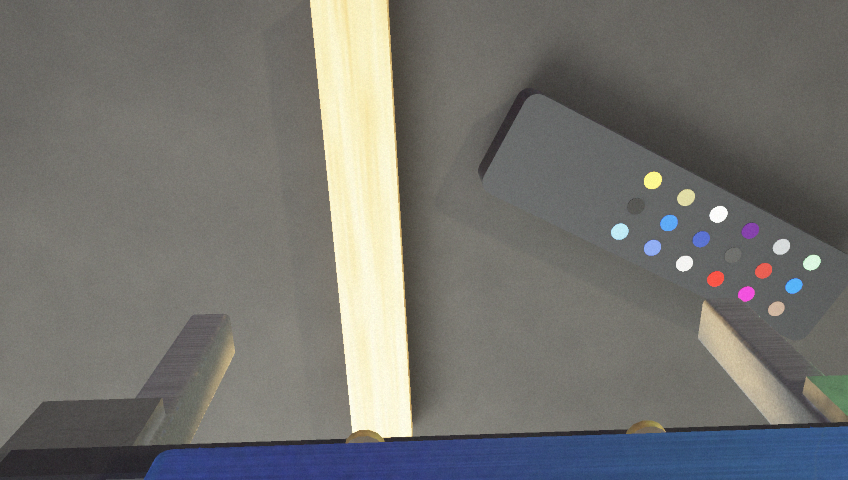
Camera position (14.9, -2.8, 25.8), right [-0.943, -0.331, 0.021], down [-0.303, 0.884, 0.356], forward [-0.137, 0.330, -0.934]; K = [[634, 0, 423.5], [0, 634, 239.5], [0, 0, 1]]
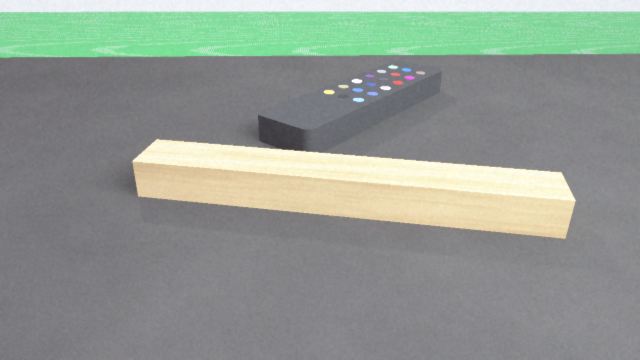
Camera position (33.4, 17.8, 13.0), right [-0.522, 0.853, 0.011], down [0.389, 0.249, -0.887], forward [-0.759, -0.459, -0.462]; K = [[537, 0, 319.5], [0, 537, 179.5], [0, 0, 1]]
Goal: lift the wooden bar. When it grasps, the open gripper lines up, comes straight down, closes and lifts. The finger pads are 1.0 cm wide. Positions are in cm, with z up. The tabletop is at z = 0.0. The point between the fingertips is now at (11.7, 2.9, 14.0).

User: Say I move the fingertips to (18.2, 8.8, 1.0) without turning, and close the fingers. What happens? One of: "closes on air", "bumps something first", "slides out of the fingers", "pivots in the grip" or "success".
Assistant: bumps something first
